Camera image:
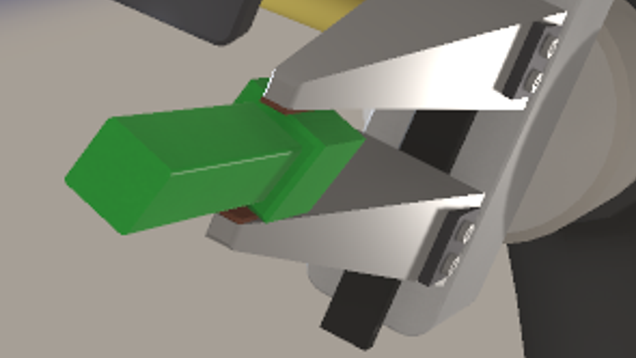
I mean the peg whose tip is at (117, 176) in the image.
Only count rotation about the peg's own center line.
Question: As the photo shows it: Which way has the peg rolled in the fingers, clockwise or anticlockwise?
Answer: Clockwise

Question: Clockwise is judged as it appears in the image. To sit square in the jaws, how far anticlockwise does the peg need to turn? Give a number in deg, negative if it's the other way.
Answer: +15

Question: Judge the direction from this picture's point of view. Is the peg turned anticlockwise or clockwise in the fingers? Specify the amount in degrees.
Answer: 15° clockwise

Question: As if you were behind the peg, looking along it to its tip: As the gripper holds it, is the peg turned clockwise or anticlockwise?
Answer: Anticlockwise
